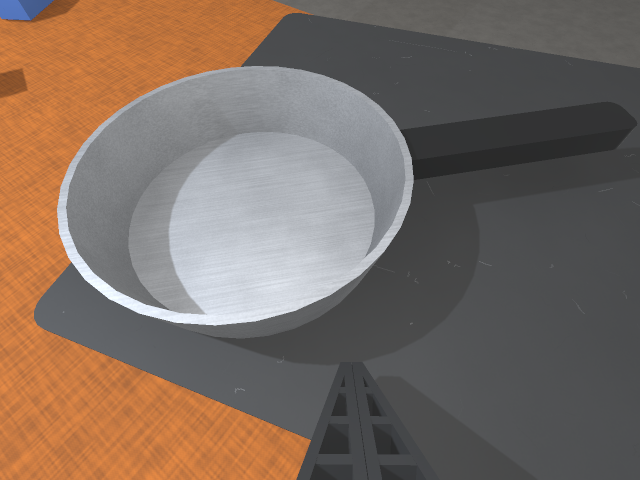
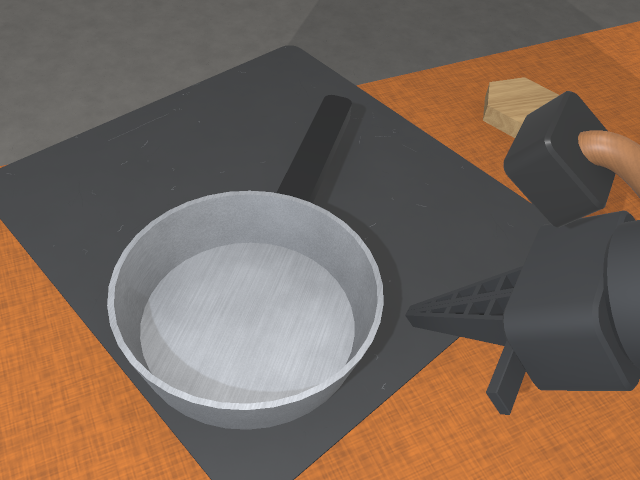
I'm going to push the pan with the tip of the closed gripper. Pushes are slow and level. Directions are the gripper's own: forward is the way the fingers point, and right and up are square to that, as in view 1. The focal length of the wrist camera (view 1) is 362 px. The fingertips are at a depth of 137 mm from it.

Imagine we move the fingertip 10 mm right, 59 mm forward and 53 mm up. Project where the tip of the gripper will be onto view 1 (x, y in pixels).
[364, 210]

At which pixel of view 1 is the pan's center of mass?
[267, 197]

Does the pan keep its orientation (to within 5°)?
No

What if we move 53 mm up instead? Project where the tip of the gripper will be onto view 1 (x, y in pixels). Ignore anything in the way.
[354, 238]

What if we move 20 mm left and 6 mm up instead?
[298, 358]

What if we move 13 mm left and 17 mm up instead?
[317, 333]

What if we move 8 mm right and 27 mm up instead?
[376, 308]
